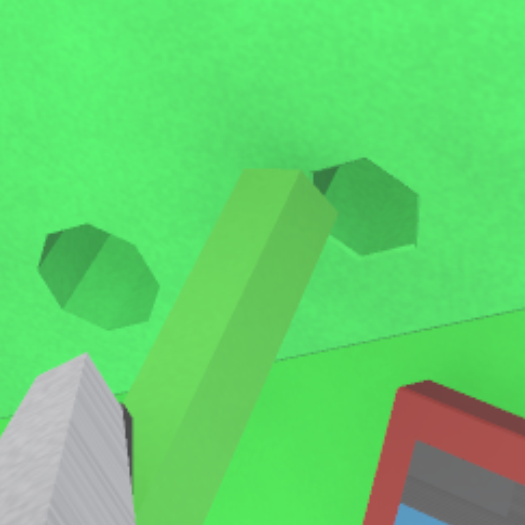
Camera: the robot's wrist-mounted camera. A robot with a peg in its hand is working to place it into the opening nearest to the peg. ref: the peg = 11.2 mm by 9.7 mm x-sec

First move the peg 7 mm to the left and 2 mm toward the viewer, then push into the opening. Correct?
No. That move goes the wrong way. Twist the peg 18° anticlockwise, as seen from its back end. Shift the peg 7 mm to the right and 2 mm toward the viewer. Then slide it straight in.
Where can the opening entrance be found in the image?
(362, 210)
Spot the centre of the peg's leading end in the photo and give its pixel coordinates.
(283, 206)
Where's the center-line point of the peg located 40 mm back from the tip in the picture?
(136, 517)
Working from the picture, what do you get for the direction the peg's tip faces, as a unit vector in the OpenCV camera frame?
[0.35, -0.53, 0.77]
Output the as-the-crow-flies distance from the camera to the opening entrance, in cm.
17.8 cm
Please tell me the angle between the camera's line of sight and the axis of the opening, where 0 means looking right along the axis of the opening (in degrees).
39°
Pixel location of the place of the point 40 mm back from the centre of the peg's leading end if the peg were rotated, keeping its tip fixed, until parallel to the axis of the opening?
(128, 503)
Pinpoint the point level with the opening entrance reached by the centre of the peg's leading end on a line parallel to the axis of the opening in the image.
(290, 194)
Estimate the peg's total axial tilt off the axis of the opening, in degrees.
2°
